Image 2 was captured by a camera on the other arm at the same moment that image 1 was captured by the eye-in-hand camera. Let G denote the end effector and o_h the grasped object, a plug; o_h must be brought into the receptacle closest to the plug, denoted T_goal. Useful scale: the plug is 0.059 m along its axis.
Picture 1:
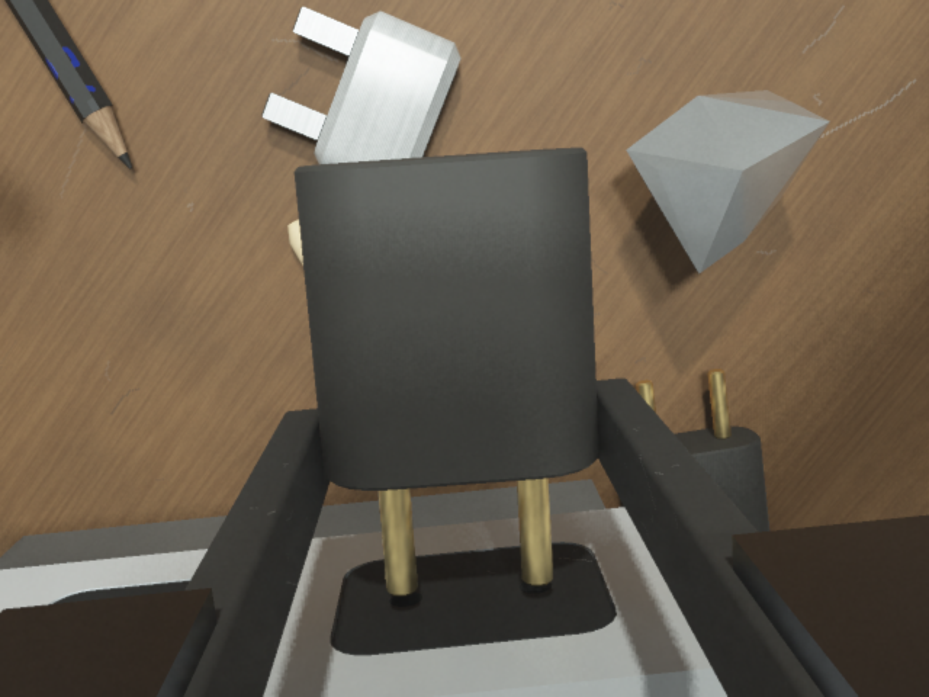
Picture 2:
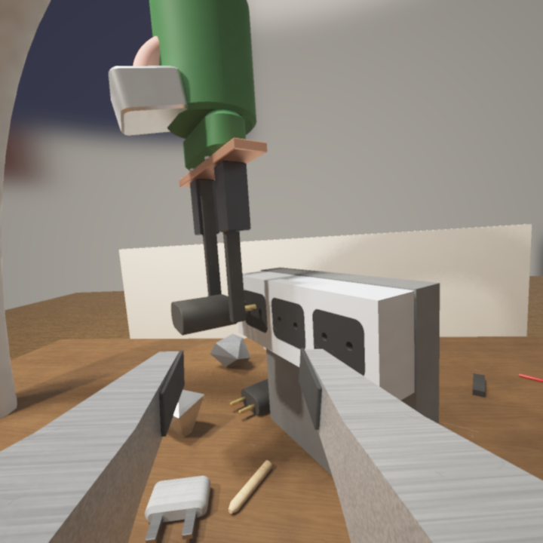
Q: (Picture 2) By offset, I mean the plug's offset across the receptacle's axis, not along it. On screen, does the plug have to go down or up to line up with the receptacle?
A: Down
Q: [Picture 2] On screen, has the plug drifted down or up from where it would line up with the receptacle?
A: Up
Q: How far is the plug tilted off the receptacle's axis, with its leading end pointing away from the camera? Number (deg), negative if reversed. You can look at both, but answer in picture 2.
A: -1
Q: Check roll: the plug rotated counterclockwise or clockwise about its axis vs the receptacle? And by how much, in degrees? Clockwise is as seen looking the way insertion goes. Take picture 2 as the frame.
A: 0°
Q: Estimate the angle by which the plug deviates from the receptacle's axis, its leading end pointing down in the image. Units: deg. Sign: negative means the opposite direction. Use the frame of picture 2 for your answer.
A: 1
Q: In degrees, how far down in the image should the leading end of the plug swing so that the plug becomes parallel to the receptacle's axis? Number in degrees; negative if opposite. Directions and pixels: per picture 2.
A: -1
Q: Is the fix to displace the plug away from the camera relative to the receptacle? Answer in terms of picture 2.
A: Yes
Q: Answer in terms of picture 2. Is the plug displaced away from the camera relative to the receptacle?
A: No
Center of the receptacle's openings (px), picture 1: x=470, y=592
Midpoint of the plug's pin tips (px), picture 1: x=470, y=586
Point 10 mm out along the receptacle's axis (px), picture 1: x=464, y=528
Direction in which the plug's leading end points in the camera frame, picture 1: [0.07, 0.98, 0.20]
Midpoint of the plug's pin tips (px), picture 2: x=250, y=304
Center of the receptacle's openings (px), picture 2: x=254, y=310
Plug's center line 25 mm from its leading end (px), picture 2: x=221, y=309
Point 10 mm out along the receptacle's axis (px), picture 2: x=243, y=312
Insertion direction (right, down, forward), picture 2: [0.84, -0.12, 0.53]
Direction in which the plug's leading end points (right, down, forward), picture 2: [0.86, -0.10, 0.50]
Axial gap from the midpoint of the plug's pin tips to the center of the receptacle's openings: 3 mm
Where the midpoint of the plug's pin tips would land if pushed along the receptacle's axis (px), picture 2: x=253, y=304
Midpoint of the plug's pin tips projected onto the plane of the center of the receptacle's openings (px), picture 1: x=472, y=609
